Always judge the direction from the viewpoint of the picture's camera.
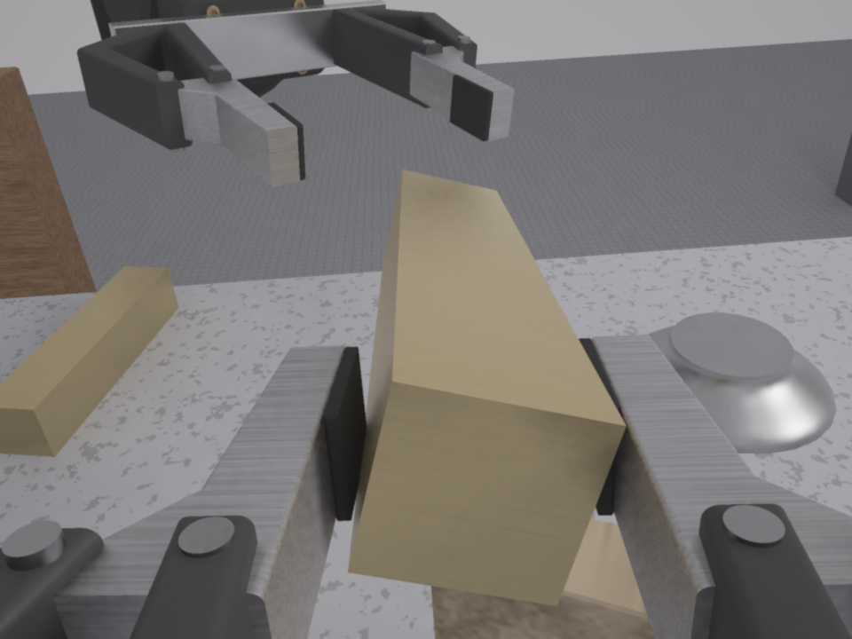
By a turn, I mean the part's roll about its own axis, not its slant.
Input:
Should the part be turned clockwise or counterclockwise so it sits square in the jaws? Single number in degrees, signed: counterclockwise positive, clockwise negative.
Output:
16
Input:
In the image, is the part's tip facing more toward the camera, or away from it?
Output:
away
